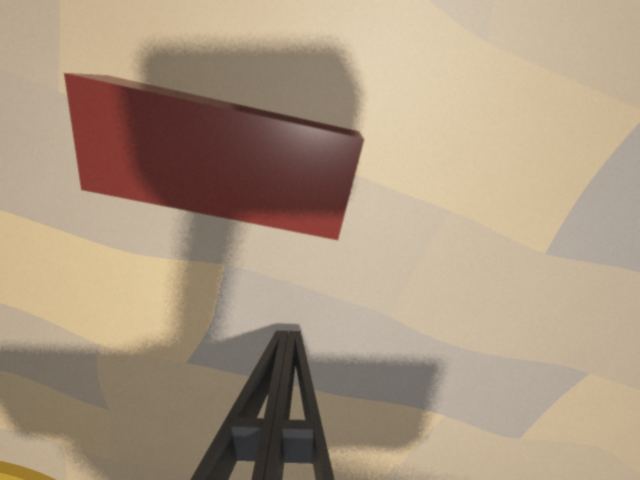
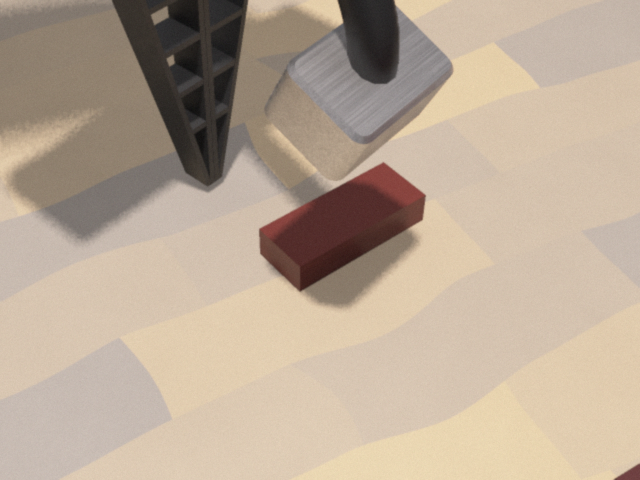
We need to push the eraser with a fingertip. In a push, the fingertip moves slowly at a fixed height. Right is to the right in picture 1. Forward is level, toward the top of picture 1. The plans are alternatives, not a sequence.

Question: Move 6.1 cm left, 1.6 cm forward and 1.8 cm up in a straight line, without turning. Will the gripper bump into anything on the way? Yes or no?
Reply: No

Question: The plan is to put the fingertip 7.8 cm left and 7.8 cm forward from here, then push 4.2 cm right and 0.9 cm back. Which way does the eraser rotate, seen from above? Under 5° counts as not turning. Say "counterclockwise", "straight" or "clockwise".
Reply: straight

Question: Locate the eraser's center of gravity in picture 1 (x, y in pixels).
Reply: [225, 159]

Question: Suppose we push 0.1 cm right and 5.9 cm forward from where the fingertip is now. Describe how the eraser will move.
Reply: It slides, and turns counterclockwise by about 35° (seen from above).

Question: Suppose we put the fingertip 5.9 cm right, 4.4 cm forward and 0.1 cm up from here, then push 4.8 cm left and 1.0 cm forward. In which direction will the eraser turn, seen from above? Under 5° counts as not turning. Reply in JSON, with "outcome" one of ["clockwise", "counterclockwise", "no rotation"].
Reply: {"outcome": "no rotation"}

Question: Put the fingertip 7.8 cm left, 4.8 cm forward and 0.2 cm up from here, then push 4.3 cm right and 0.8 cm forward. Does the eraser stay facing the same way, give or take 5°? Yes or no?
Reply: Yes

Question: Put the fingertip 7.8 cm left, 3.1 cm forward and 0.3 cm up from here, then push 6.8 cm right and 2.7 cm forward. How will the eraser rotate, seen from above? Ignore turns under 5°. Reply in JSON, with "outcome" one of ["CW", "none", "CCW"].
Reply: {"outcome": "CW"}

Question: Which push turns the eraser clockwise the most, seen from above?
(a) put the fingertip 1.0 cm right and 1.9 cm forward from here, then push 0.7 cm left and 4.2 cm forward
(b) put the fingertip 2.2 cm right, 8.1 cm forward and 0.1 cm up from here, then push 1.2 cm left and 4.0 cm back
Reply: (b)

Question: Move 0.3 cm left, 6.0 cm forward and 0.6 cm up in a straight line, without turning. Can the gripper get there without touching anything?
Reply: No

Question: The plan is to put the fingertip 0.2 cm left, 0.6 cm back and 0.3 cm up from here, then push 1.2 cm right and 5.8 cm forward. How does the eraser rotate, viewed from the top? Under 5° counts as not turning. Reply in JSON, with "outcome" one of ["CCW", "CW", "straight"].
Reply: {"outcome": "CCW"}

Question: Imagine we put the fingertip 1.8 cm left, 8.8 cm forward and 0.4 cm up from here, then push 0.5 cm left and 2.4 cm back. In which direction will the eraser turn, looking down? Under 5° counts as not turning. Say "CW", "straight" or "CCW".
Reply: CCW

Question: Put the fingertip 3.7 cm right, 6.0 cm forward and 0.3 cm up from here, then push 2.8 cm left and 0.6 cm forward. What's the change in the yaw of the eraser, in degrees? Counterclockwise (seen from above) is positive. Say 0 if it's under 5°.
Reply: 10

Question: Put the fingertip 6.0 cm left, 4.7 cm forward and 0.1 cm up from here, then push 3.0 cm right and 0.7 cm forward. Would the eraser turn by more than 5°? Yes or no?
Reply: No
